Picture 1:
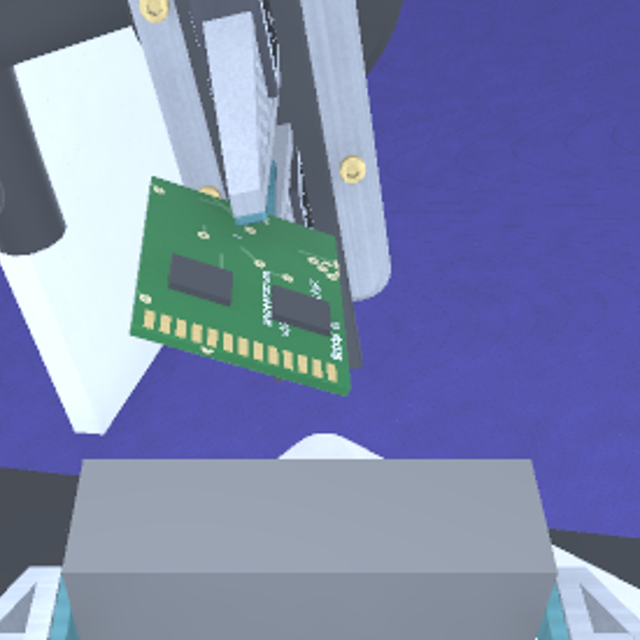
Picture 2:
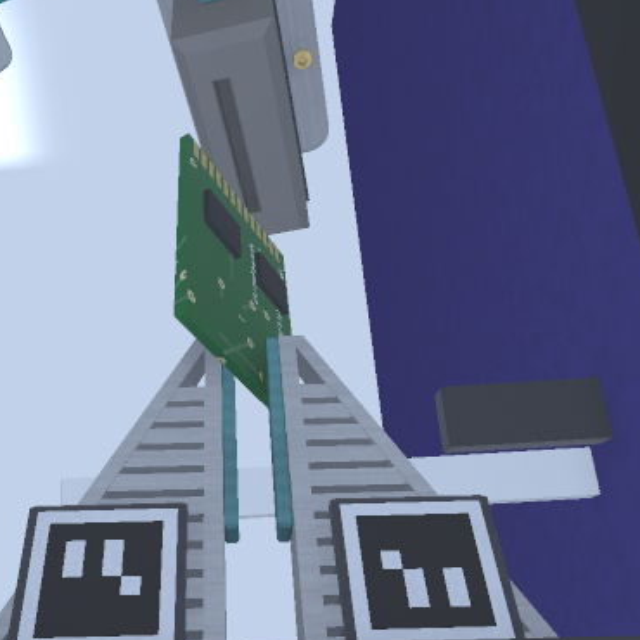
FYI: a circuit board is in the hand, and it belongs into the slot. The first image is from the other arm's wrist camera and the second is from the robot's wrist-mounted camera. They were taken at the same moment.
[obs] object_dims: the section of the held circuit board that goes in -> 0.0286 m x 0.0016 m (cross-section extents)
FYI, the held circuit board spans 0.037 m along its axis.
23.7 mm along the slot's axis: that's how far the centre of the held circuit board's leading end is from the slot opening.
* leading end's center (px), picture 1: (243, 363)
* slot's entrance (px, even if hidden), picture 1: (304, 494)
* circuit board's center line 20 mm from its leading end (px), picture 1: (243, 275)
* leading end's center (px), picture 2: (235, 200)
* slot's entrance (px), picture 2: (239, 152)
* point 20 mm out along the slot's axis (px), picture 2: (242, 221)
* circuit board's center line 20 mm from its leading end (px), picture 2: (239, 286)
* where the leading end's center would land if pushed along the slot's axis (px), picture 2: (232, 118)
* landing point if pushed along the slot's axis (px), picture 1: (237, 496)
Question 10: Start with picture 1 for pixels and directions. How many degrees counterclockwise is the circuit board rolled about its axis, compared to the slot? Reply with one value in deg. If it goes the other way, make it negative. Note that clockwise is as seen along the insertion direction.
20
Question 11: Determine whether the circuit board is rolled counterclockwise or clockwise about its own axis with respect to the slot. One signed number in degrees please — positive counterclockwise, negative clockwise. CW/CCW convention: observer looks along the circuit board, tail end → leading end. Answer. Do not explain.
20
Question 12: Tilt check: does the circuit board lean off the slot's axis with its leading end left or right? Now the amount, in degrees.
1° right
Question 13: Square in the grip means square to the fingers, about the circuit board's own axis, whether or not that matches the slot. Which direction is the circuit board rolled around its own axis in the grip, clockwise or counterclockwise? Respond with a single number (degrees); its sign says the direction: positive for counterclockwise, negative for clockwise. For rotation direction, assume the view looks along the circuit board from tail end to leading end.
32
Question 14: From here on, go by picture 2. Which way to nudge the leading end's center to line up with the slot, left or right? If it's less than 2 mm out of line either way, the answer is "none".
none
